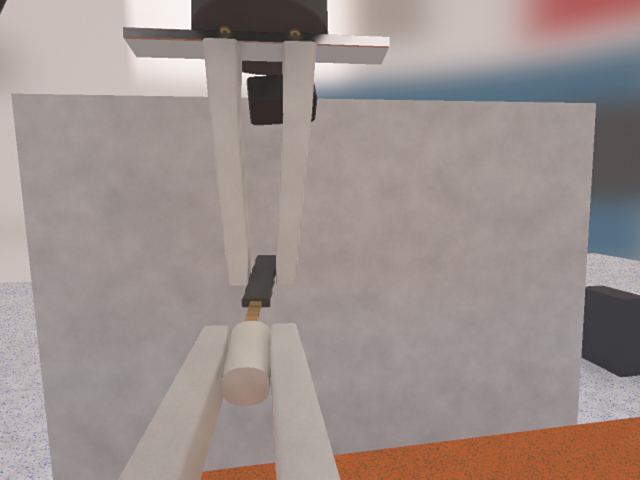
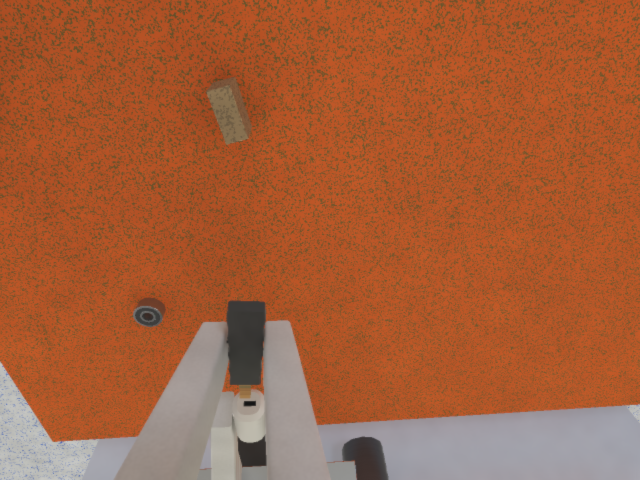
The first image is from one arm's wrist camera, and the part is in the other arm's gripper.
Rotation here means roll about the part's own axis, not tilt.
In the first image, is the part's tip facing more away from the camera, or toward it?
Toward
